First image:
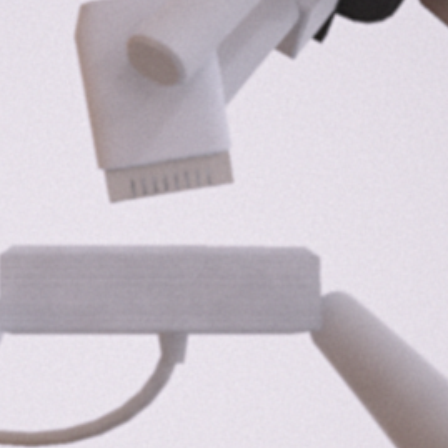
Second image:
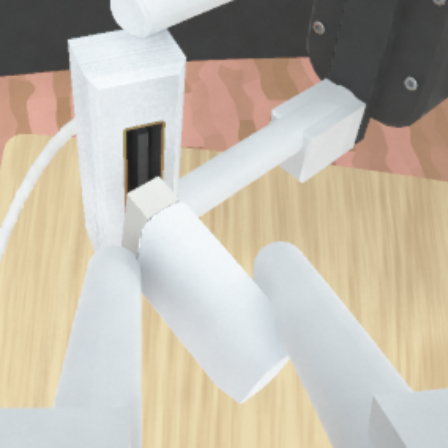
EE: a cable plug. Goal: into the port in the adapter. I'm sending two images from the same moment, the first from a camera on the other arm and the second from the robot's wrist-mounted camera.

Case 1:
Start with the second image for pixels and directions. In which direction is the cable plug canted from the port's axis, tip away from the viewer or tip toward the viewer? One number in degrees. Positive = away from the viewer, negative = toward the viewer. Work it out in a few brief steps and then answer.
If it were straight, the cable plug would be seen about 51° from end-on
It's seen about 67° from end-on
Its rear end leans 67 - 51 = 16° away from the viewer, so its tip points toward the viewer
Answer: -16
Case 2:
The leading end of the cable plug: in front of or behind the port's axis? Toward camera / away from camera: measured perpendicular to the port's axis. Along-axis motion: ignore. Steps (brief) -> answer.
The second image: tip at (137, 220), port at (143, 171)
The first image: tip at (170, 191), port at (172, 251)
Let g be the gap along the axis, d the offset away from the second image's camera, and s the offset to the right in the second image
s ≈ -5.6 mm
In the second image it looks 8.5 mm out along the axis: 0.74 g + 0.67 d + 0.02 s = 8.5
In the first image it looks -0.2 mm across the axis (right is positive): -0.93 d + 0.38 s = -0.2
Solving: g = 13.5 mm, d = -2.1 mm
Answer: in front
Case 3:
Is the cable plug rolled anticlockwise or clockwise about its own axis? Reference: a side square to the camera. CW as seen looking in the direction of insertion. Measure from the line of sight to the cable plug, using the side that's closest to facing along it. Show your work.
Across its tip, its midline runs from (122, 229) to (151, 212)
Square to the camera, that would run from (123, 232) to (151, 208)
So it's rolled about 24° clockwise
Answer: clockwise
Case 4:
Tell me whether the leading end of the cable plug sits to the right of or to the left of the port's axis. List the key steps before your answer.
Tip at (137, 220), port at (143, 171)
Gap along the axis ≈ 13.6 mm
Pushed straight in, it lands at (118, 176)
Its miss has a component of 25.5 px to the left
Scale that way ≈ 4.56 px/mm
Offset = 25.5 / 4.56 = 5.6 mm
Answer: left
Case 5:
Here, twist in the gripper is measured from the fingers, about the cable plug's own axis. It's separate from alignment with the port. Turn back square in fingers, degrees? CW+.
-7°
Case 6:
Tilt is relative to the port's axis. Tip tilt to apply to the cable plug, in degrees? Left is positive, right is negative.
-15°
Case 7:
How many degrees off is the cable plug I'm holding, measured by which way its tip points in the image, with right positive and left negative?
-15°
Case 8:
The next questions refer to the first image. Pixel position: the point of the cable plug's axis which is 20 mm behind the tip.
(154, 97)
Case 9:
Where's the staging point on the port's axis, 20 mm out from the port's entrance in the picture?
(170, 153)
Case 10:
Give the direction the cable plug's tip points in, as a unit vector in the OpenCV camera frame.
[0.17, 0.95, 0.27]
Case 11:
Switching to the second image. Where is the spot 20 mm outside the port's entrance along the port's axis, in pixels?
(175, 238)
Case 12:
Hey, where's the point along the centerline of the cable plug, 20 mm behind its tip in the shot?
(198, 293)
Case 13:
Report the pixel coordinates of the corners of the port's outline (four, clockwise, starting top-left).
(125, 130), (162, 122), (159, 207), (127, 214)
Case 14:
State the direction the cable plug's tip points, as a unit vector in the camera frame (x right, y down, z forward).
[-0.59, -0.73, 0.34]
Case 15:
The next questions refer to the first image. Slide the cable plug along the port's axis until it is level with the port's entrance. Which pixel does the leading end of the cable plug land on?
(171, 255)
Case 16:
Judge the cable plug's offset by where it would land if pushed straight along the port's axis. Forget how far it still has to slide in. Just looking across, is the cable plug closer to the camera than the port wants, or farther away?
farther away
